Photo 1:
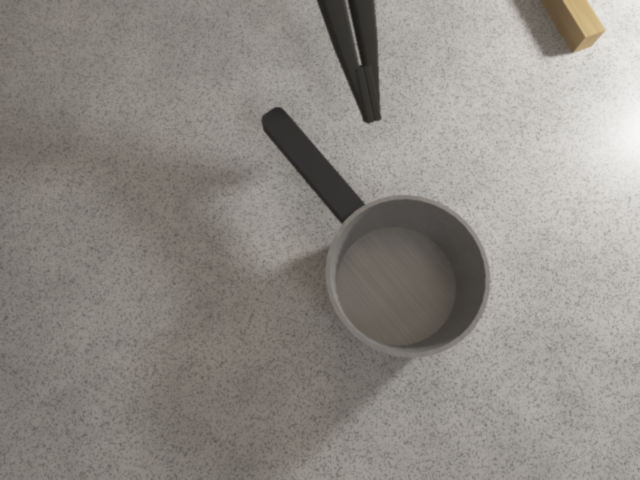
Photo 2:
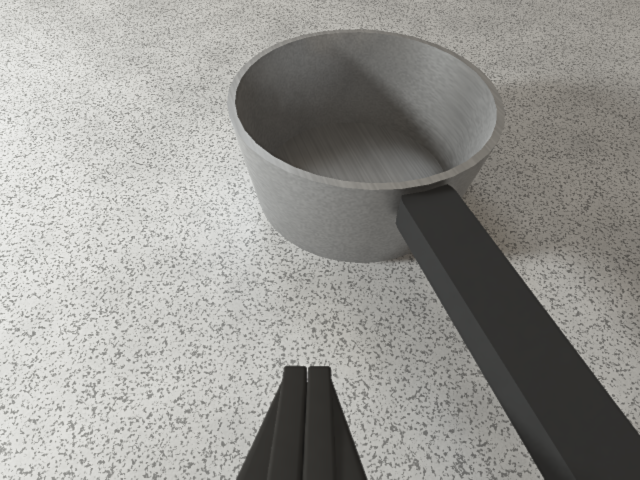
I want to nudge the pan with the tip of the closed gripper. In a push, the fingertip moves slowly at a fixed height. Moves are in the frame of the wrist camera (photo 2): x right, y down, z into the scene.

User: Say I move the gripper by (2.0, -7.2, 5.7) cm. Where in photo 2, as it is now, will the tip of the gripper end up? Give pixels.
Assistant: (360, 164)

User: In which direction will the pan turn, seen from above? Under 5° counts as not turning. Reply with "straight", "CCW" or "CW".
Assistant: straight

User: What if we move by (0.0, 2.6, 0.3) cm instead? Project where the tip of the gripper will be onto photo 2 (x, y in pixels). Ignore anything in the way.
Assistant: (307, 475)

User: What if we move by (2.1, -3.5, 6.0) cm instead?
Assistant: (360, 253)

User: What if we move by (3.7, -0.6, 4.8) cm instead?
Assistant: (406, 327)

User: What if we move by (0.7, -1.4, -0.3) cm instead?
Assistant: (334, 338)

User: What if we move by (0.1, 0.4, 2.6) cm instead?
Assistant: (311, 372)

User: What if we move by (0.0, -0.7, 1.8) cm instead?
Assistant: (309, 347)

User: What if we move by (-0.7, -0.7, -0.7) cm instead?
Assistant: (281, 370)
